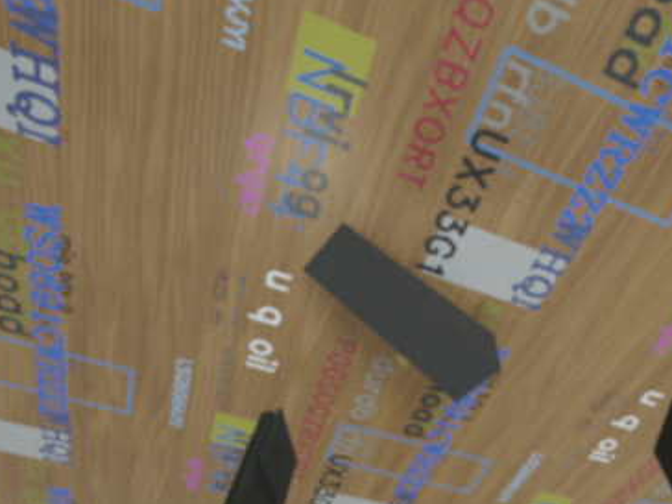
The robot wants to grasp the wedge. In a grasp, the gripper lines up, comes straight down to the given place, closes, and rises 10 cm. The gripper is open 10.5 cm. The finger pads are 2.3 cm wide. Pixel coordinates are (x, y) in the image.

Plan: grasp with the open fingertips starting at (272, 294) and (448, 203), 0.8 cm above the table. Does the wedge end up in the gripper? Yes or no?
No
